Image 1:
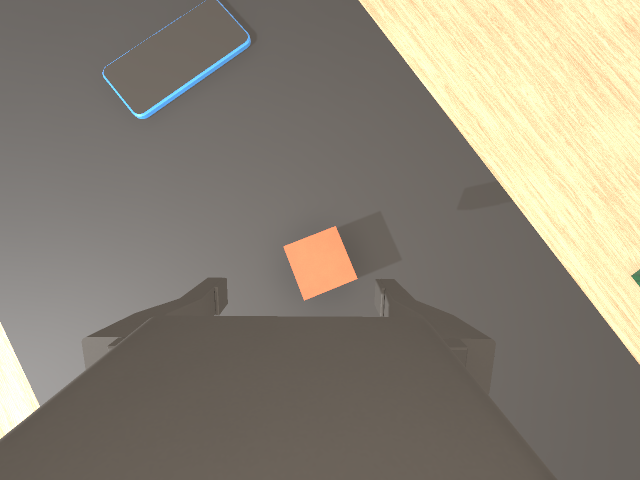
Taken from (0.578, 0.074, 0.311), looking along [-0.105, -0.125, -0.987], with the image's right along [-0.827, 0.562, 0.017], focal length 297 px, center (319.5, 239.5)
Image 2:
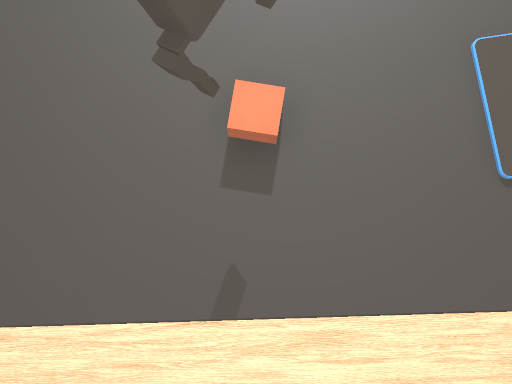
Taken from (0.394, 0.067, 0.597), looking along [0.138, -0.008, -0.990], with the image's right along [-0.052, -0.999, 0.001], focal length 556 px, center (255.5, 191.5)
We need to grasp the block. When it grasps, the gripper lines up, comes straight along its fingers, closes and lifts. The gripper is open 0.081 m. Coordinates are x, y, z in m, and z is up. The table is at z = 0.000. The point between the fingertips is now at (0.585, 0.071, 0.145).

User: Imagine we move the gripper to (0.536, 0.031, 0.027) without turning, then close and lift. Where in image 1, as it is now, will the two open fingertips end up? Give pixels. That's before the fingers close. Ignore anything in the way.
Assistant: (284, 226) and (367, 227)

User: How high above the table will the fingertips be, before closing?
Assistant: 0.027 m

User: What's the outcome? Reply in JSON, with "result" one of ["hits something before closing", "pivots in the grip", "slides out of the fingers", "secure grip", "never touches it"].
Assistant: {"result": "slides out of the fingers"}

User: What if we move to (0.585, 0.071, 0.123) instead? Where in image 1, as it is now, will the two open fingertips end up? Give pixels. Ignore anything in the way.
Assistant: (237, 290) and (367, 291)

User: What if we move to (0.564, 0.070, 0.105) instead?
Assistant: (269, 272) and (387, 273)

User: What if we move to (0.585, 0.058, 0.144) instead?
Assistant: (216, 271) and (361, 273)

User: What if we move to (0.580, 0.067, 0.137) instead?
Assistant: (233, 280) and (373, 281)
